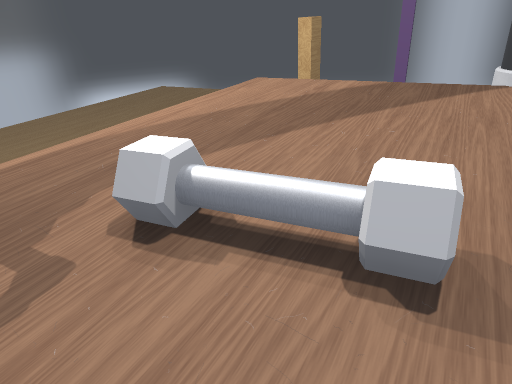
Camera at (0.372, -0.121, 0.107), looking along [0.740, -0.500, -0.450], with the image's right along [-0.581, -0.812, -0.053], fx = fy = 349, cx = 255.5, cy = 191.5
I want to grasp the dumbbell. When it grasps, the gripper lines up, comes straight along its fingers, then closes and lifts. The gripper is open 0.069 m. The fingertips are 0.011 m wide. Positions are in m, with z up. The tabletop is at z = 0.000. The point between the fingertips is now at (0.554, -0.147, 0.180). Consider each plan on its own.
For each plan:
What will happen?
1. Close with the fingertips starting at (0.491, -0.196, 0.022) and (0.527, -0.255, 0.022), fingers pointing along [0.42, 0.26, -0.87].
It's held firmly, and lifts cleanly.
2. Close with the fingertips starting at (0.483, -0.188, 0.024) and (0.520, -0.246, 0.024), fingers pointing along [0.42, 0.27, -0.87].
It's held firmly, and lifts cleanly.
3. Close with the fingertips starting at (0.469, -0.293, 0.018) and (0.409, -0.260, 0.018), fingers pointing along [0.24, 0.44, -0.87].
It slips out as the fingers close.
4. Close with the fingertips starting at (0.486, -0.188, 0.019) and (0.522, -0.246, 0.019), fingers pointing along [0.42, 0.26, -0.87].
It's held firmly, and lifts cleanly.
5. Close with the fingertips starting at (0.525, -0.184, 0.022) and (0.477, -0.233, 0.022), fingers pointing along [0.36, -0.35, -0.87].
A finger hits the dumbbell on the way in.
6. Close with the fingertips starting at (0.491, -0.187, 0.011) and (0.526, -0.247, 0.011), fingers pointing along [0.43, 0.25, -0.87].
It's held firmly, and lifts cleanly.
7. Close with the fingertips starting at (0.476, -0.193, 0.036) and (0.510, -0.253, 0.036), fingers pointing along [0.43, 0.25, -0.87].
It slips out of the fingers as they lift.
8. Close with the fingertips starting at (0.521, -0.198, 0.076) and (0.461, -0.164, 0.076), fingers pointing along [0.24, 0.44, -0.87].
The fingers miss it, and close on air.
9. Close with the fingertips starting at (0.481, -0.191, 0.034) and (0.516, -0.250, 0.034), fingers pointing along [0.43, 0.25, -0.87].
It slips out of the fingers as they lift.
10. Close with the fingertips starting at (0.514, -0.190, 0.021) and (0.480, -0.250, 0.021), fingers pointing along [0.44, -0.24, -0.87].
A finger hits the dumbbell on the way in.
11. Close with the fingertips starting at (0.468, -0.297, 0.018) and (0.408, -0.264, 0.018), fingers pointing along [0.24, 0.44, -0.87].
It slips out as the fingers close.
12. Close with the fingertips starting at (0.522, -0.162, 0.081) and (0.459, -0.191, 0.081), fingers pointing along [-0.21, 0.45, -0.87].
The fingers miss it, and close on air.
